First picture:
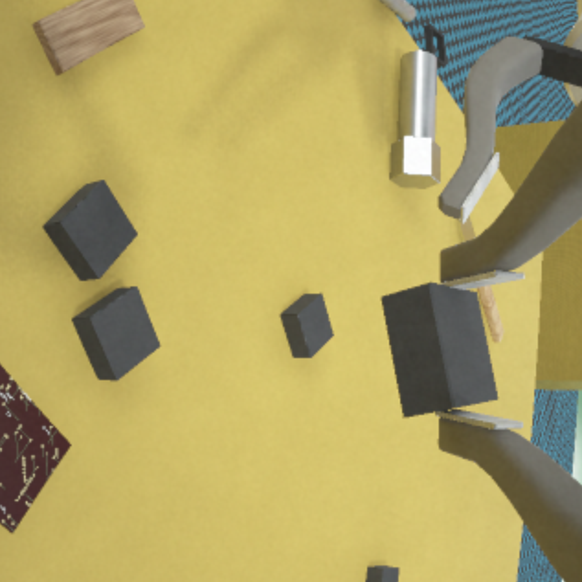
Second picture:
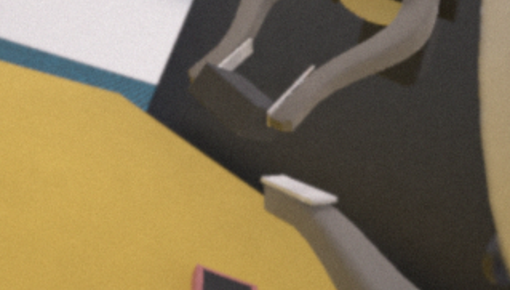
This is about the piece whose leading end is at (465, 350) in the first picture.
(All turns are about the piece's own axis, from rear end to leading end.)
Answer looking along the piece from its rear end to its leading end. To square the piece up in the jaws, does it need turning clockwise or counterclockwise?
clockwise
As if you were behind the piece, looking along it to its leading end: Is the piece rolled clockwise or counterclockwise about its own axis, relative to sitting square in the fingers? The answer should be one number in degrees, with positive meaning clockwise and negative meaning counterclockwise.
-12
